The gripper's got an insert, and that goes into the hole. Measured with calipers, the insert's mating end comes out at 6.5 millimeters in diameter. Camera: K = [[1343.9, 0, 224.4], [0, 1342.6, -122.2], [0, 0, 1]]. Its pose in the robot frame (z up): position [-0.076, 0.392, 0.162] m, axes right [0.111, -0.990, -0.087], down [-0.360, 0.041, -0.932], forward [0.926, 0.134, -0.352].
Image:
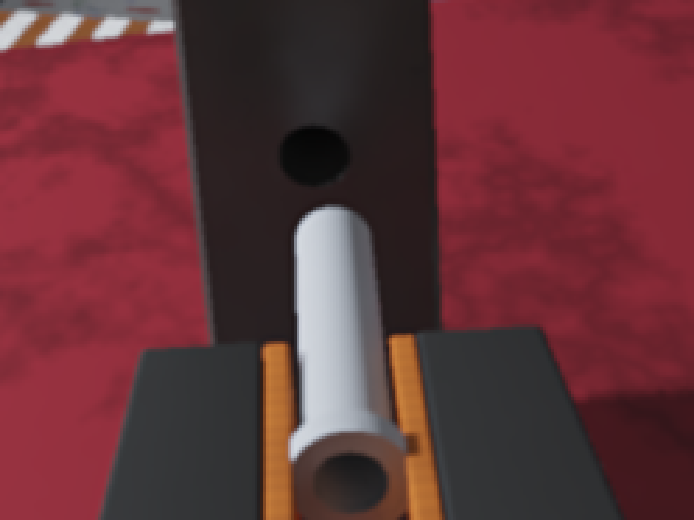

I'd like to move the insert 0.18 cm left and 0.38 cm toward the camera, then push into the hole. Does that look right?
No. Swing the insert's back end 2.2° left and 3.0° away from the camera, pivoting on its tip. Then make that move, and push it straight in.
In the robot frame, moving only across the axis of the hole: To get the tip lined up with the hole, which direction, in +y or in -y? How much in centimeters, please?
+y, 0.16 cm
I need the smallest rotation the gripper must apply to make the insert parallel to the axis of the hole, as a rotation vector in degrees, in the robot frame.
[0, -3, -2]
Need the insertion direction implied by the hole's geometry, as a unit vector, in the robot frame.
[1.00, 0.04, 0.00]
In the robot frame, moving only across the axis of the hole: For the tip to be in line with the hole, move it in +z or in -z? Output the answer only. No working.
+z
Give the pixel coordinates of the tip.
[333, 240]
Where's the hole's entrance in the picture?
[314, 156]
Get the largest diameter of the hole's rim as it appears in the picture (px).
73 px
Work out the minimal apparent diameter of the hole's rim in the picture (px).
62 px
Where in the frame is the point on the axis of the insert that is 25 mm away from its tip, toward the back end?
[347, 440]
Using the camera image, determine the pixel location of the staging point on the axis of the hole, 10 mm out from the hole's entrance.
[312, 220]
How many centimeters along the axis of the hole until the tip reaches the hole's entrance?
0.74 cm
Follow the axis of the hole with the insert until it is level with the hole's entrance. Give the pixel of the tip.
[333, 191]
